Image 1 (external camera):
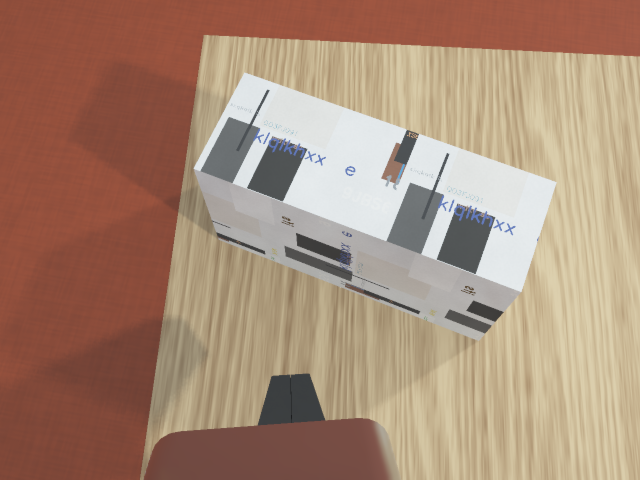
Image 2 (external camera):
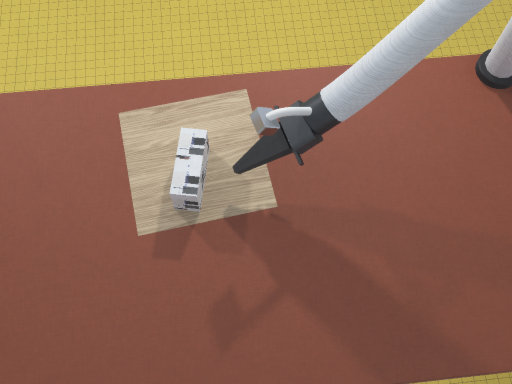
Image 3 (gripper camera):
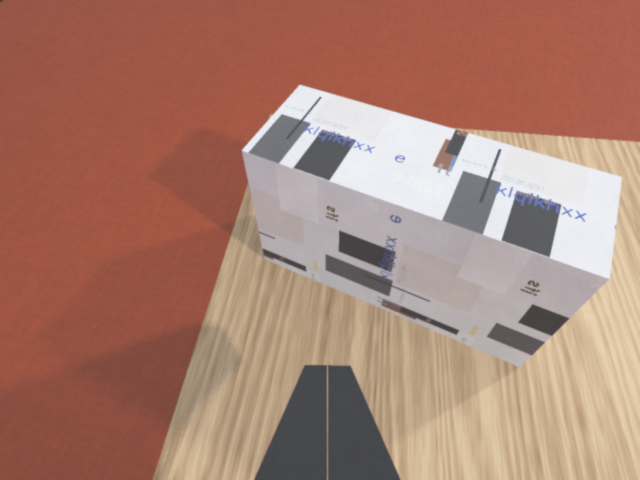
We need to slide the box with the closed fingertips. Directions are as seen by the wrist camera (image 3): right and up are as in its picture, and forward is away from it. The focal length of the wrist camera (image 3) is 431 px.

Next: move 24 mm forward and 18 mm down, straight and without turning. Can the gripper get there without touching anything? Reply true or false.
true
